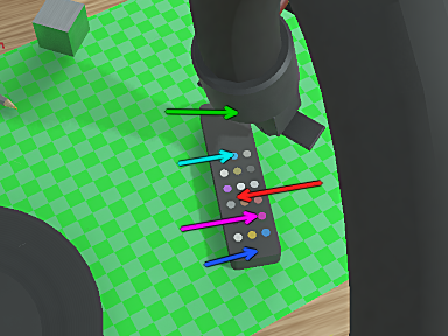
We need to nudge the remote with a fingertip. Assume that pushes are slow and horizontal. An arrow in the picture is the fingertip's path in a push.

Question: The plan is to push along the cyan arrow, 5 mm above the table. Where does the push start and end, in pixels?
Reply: From [179, 163] to [230, 155]

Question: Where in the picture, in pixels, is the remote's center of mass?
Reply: [238, 179]

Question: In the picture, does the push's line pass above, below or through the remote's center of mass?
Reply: Above it

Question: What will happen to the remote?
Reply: It slides, and turns clockwise by about 15° (seen from above).
